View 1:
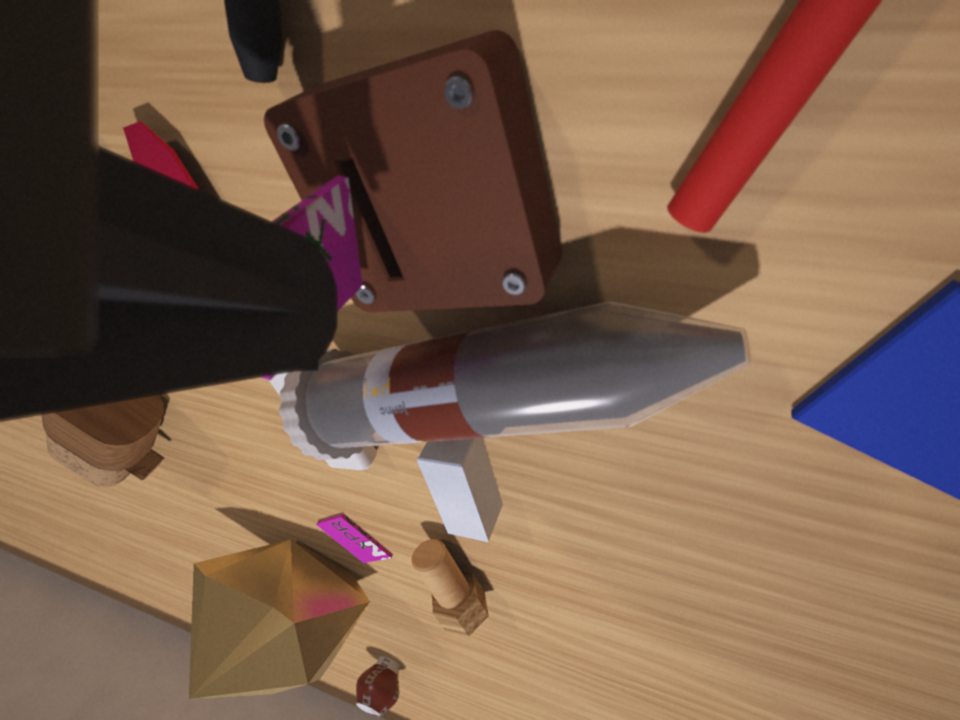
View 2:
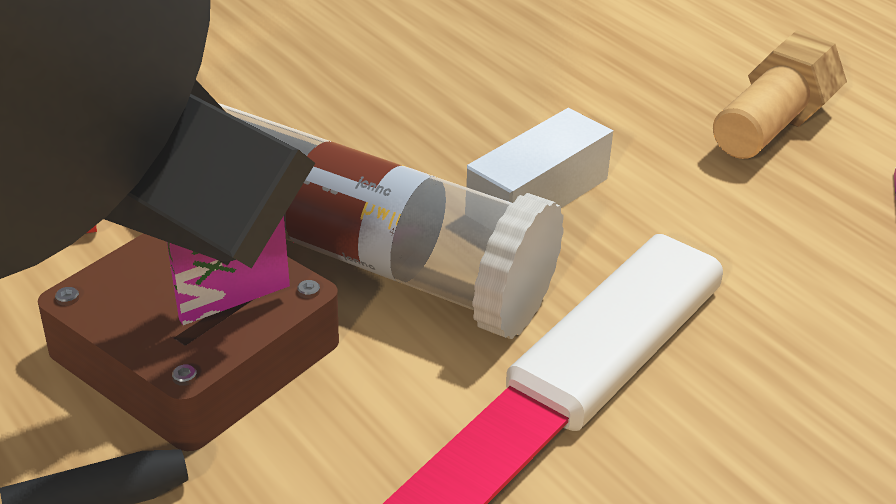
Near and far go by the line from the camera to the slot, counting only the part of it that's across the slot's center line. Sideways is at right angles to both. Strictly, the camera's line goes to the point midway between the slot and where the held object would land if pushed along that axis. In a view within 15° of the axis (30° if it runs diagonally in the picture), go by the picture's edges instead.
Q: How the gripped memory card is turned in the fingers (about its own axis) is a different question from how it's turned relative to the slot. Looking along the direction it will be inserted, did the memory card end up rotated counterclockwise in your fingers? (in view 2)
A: No
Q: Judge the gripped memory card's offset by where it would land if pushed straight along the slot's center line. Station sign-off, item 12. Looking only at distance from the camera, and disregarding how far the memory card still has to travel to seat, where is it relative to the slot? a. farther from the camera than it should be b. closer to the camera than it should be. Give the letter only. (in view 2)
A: b
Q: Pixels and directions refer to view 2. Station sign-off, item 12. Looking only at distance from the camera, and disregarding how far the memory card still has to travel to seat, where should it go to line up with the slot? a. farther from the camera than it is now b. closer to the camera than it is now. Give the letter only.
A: a
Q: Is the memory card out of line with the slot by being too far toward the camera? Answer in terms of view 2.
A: Yes
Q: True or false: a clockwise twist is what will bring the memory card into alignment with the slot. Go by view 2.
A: False
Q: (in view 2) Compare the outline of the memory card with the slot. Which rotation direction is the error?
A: Clockwise
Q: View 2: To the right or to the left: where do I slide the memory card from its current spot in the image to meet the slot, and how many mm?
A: To the left, 2.1 mm
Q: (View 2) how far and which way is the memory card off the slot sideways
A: 2.1 mm right
